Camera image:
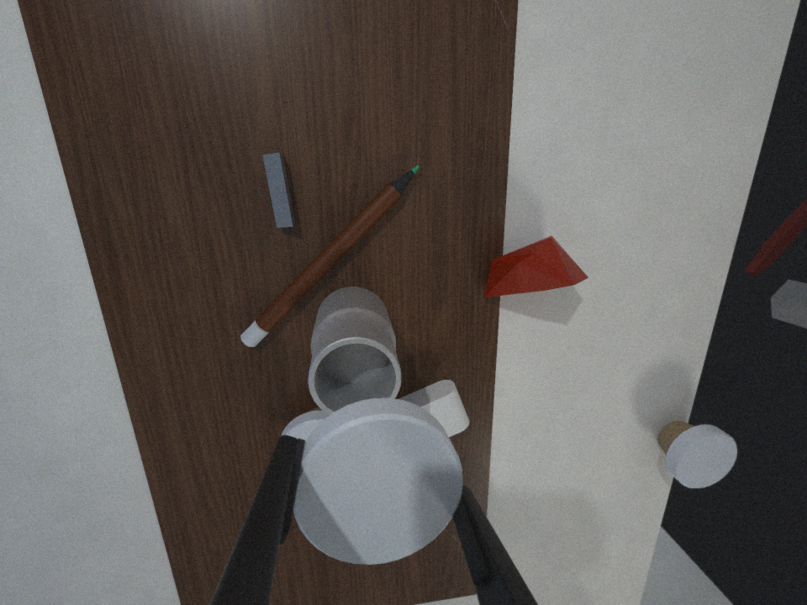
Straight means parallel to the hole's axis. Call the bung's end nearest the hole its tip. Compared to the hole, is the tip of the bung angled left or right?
Left.
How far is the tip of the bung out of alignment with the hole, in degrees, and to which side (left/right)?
2 degrees, left
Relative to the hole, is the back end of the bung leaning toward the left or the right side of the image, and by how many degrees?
Toward the right side, 2 degrees
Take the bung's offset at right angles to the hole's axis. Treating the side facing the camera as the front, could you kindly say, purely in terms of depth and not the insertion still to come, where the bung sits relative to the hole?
Behind it
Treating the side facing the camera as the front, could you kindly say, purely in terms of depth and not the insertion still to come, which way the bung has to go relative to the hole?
Toward the front
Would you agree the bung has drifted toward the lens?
No
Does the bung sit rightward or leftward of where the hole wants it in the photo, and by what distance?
Rightward, 4.3 mm
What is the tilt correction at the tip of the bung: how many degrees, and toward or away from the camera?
5° toward the camera
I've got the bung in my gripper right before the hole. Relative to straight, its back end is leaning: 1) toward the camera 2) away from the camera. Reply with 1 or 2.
1
